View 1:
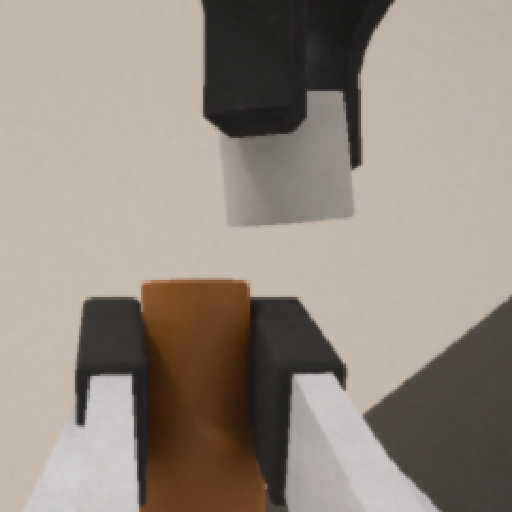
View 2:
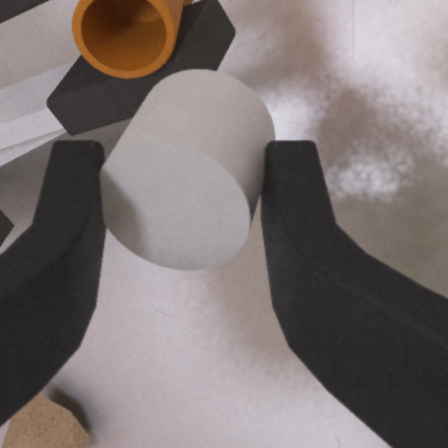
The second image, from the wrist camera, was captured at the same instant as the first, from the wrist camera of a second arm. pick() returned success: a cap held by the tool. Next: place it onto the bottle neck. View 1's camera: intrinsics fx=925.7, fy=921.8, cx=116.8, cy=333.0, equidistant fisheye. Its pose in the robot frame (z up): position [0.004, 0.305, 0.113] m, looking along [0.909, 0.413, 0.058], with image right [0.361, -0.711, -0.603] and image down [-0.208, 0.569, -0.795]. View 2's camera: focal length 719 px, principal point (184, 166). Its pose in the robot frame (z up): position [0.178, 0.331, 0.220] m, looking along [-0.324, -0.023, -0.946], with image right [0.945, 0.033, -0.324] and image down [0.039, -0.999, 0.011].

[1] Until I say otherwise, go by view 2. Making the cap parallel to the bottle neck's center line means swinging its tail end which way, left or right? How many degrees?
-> Right, 10°
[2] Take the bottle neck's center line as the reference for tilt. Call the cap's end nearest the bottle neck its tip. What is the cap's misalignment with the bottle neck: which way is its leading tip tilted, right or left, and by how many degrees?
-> Right, 10 degrees
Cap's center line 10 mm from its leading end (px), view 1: (285, 157)
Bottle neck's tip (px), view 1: (195, 282)
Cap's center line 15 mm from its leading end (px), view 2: (179, 190)
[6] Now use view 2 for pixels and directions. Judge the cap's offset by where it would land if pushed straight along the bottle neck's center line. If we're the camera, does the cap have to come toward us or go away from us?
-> toward us
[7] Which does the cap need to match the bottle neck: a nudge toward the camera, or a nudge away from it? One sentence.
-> It needs a nudge toward the camera.
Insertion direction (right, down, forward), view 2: [0.08, -0.58, 0.81]
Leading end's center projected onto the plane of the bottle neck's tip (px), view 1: (292, 284)
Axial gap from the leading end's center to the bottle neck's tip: 10.1 mm
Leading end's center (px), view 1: (291, 220)
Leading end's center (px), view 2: (207, 130)
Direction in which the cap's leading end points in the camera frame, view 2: [0.26, -0.56, 0.79]
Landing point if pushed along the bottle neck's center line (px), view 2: (210, 96)
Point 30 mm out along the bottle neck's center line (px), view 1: (192, 86)
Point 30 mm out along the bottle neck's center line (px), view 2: (84, 142)
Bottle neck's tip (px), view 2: (123, 32)
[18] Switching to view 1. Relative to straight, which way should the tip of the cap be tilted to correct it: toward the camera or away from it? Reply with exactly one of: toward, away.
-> toward
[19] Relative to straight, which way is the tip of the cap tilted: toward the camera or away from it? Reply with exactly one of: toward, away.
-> away
